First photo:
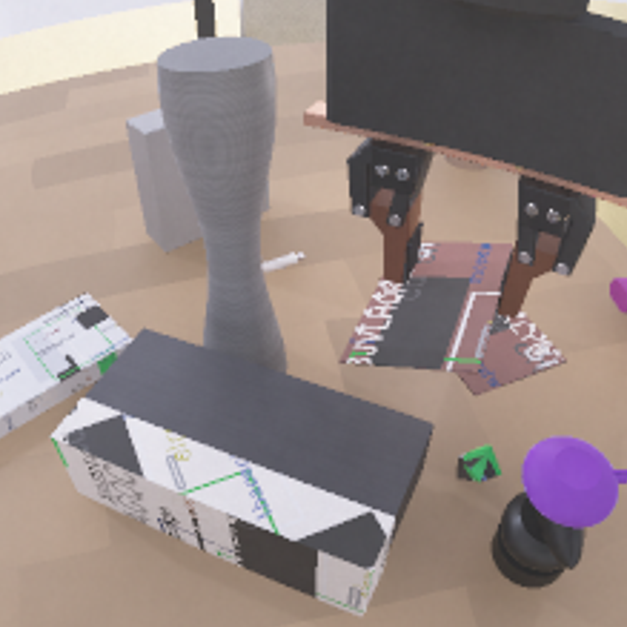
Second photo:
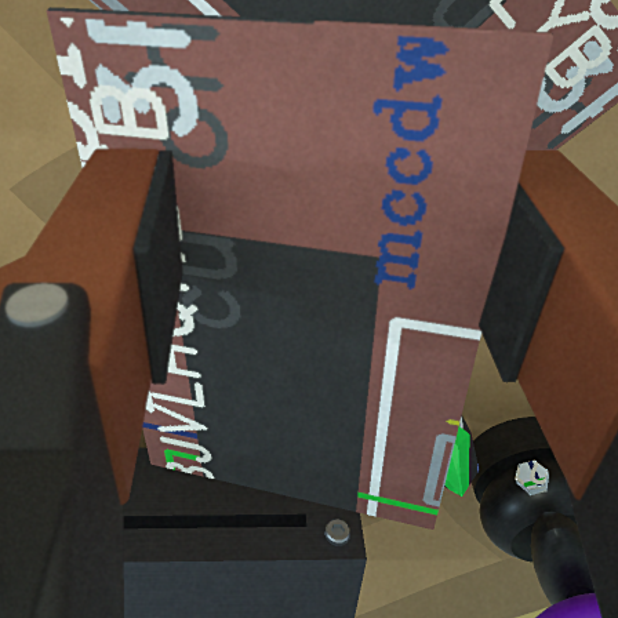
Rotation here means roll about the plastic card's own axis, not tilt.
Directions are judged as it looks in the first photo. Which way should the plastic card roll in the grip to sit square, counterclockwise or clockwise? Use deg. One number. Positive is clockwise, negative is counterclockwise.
16.4
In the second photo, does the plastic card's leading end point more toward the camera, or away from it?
Away
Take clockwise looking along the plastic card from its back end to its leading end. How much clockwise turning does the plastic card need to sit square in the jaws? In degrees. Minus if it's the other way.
-16.4
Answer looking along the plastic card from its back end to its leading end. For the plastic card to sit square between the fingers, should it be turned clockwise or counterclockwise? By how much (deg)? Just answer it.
Counterclockwise, 16.4°
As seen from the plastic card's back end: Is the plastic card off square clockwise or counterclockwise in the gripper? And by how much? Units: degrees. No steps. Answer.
Clockwise, 16.4°
